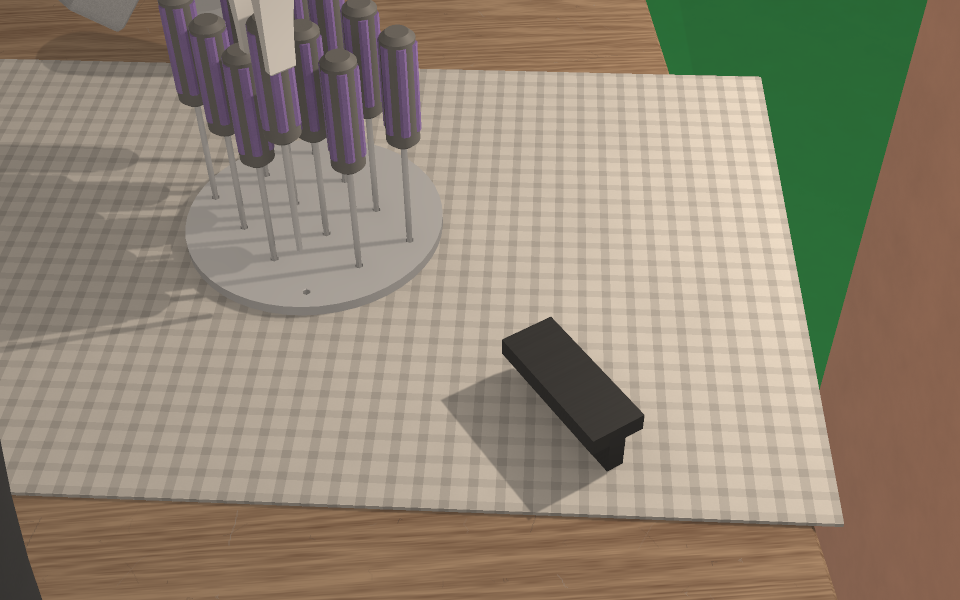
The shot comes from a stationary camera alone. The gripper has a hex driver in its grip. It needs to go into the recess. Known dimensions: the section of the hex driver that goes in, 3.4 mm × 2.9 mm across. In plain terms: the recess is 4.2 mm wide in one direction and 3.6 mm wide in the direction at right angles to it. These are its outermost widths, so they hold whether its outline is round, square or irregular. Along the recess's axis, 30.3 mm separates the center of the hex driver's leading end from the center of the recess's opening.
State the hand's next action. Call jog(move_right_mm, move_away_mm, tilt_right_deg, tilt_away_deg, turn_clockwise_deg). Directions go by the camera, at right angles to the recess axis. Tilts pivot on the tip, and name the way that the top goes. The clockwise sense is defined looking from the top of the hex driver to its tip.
jog(0.1, 0.1, 0, 0, 0)
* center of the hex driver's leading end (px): [299, 249]
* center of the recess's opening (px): [306, 291]
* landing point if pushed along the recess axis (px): [306, 291]
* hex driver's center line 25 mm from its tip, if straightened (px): [294, 212]
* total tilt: 0 degrees
